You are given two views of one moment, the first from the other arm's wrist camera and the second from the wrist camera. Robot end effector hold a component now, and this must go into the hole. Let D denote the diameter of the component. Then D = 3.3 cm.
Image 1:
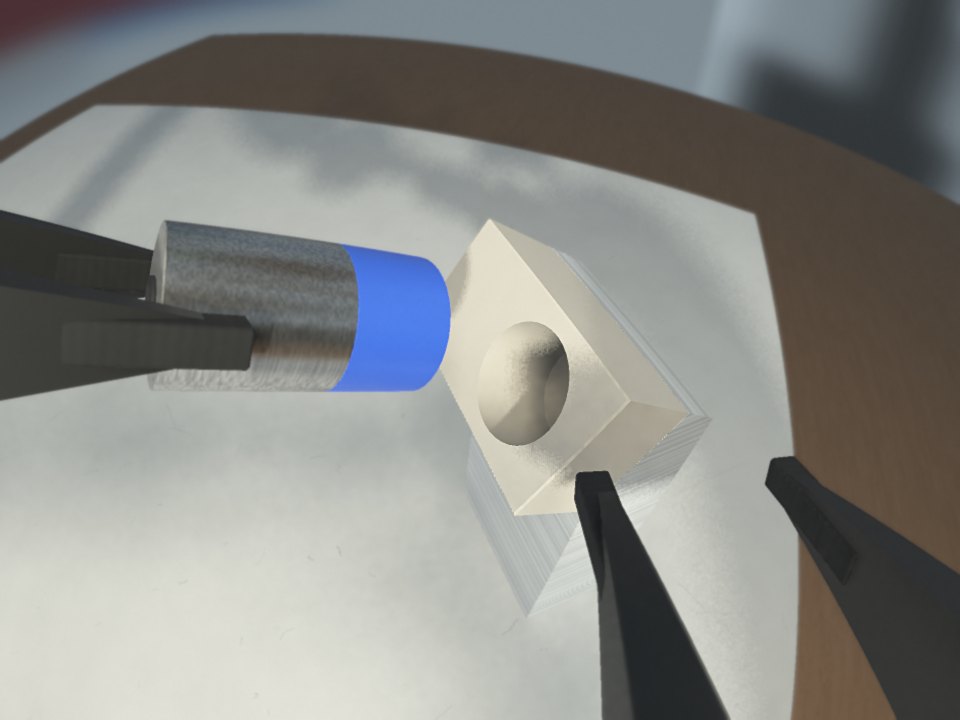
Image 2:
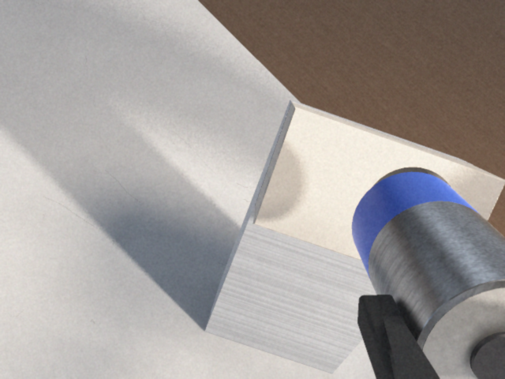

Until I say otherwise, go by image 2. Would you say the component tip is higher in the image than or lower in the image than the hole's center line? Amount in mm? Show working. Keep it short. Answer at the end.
Tip at (406, 223), hole at (409, 213)
Gap along the axis ≈ 33.6 mm
Pushed straight in, it lands at (383, 197)
Its miss has a component of 15.5 px up in the image
Scale that way ≈ 2.67 px/mm
Offset = 15.5 / 2.67 = 5.8 mm
Answer: higher, 5.8 mm

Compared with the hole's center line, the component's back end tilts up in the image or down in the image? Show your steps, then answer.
Tip at (406, 223)
50 mm back along its center line: (475, 322)
If it were straight, that would be at (468, 293)
The difference has a component of 29.5 px down in the image
At about 4.52 px/mm, that's 29.5 / 4.52 = 6.5 mm
Its back end leans asin(6.5 / 50) = 7° that way, so its tip points up in the image
Answer: down

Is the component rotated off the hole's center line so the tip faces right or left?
left

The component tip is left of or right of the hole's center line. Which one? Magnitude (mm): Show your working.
Tip at (406, 223), hole at (409, 213)
Gap along the axis ≈ 33.6 mm
Pushed straight in, it lands at (383, 197)
Its miss has a component of 27.6 px left
Scale that way ≈ 2.78 px/mm
Offset = 27.6 / 2.78 = 9.9 mm
Answer: left, 9.9 mm
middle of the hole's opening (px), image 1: (519, 382)
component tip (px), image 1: (410, 323)
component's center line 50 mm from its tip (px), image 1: (205, 308)
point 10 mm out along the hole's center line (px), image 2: (417, 220)
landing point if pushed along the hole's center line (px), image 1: (507, 349)
